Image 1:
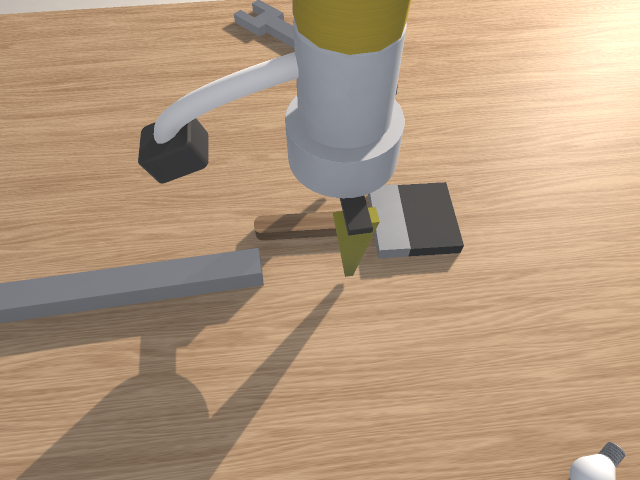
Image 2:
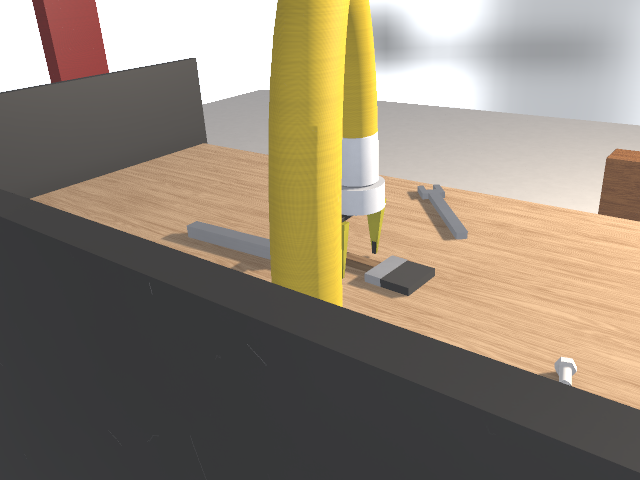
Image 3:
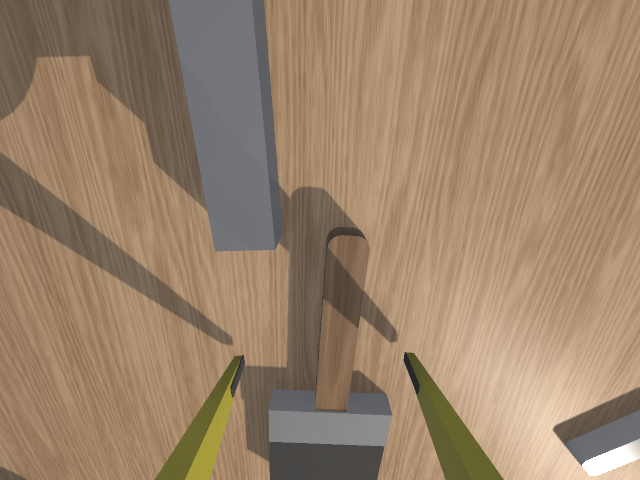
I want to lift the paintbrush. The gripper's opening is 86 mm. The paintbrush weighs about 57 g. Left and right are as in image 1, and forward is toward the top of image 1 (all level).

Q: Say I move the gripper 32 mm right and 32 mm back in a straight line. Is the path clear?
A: No.
